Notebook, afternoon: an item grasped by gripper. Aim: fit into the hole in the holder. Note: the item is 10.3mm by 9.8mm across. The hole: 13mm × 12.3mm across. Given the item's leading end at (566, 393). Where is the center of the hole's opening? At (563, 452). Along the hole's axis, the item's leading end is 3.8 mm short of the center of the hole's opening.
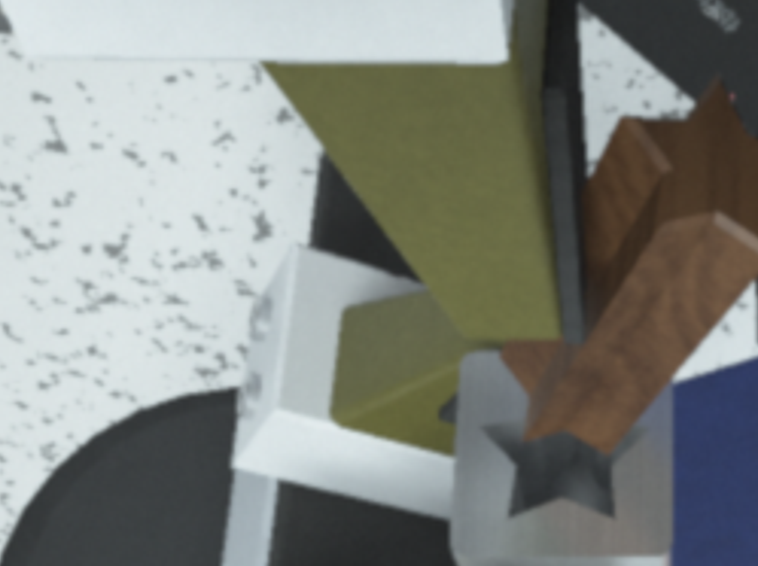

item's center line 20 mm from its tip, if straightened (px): (541, 209)
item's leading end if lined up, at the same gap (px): (559, 426)
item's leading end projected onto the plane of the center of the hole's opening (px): (570, 420)
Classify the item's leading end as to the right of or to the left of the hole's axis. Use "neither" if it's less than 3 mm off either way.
neither
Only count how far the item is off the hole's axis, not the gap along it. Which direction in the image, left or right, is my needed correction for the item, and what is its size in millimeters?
Left, 1 mm
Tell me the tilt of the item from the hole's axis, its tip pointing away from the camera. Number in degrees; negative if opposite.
11
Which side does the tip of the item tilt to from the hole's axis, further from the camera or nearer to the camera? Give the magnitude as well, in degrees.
further, 11°
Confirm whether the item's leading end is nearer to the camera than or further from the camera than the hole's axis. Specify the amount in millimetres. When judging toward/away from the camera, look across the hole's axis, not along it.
further, 3 mm
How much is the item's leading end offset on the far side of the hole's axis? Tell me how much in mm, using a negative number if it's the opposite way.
3
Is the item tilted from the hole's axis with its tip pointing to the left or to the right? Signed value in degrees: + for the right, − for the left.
-18
